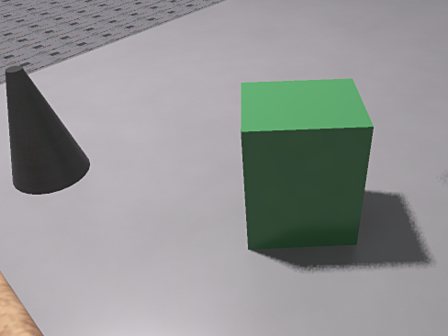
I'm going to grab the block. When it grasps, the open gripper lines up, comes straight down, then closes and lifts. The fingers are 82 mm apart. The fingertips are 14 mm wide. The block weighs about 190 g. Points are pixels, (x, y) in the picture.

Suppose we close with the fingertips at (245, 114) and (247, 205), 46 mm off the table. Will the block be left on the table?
No.
